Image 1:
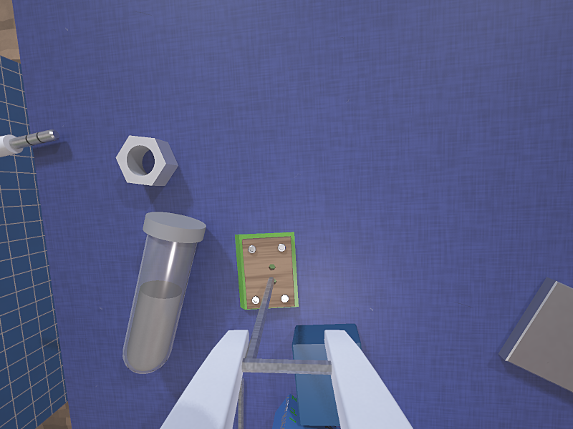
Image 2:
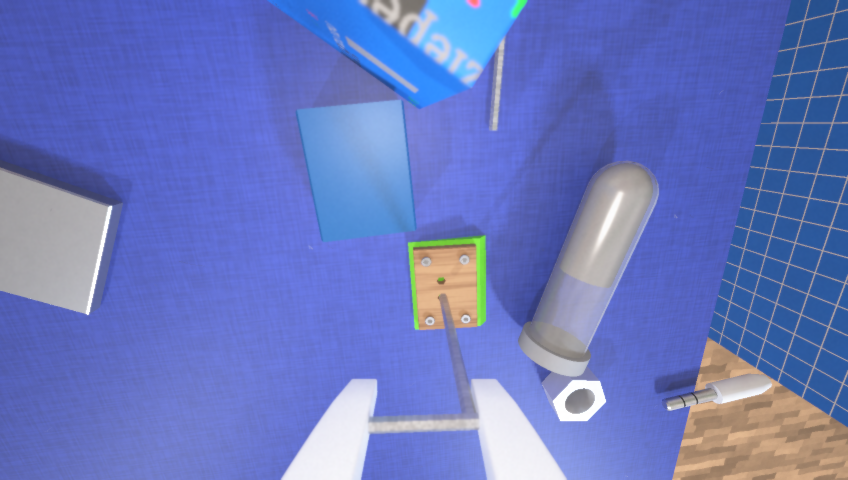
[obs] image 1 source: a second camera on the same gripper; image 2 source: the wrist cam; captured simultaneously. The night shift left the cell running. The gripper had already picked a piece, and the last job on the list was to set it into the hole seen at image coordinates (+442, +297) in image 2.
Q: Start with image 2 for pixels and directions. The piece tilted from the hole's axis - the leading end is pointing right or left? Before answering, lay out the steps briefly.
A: Leading end at [443, 296]
50 mm back along its center line: [459, 370]
If it were straight, that would be at [453, 377]
The difference has a component of 7.2 px right
At about 3.42 px/mm, that's 7.2 / 3.42 = 2.1 mm
Its tail end leans asin(2.1 / 50) = 2° that way, so its leading end points left
=> Left
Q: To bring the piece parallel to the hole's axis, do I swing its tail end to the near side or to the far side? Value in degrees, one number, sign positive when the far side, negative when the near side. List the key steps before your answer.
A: Leading end at [443, 296]
50 mm back along its center line: [459, 370]
If it were straight, that would be at [453, 377]
The difference has a component of 6.2 px to the near side
At about 2.81 px/mm, that's 6.2 / 2.81 = 2.2 mm
Its tail end leans asin(2.2 / 50) = 3° that way, so its leading end points to the far side
=> 3
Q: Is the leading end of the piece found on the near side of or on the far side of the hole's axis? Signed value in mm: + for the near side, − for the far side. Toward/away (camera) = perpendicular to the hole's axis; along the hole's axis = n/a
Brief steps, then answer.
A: Image 2: leading end at [443, 296], hole at [442, 297]
Image 1: leading end at [271, 279], hole at [272, 267]
Let g be the gap along the axis, d the offset away from image 2's camera, and s the offset to the right in image 2
s ≈ 0.5 mm
In image 2 it looks -0.4 mm out along the axis: 0.48 g + 0.88 d = -0.4
In image 1 it looks 6.5 mm out along the axis: 0.28 g - 0.91 d + 0.32 s = 6.5
Solving: g = 7.6 mm, d = -4.6 mm
=> 4.6
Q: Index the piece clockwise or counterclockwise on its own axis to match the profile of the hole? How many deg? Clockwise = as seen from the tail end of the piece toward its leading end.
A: Can't tell exactly from this view: somewhere between 21° clockwise and 12° counterclockwise. A closer look or another angle would help.
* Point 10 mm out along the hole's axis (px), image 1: [270, 272]
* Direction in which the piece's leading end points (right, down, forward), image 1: [0.04, -0.15, 0.99]
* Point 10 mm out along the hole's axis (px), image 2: [443, 308]
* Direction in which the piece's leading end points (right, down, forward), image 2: [-0.04, -0.27, 0.96]
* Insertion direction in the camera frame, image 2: [-0.01, -0.32, 0.95]
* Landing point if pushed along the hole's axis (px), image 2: [442, 288]
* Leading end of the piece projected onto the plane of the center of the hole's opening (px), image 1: [272, 275]
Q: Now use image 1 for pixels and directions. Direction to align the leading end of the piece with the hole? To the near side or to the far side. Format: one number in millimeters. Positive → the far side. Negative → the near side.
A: -4.5
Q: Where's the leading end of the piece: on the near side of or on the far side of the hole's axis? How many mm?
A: 4.5 mm to the far side
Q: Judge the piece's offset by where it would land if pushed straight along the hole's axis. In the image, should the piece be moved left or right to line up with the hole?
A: Left
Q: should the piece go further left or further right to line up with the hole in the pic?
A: further left
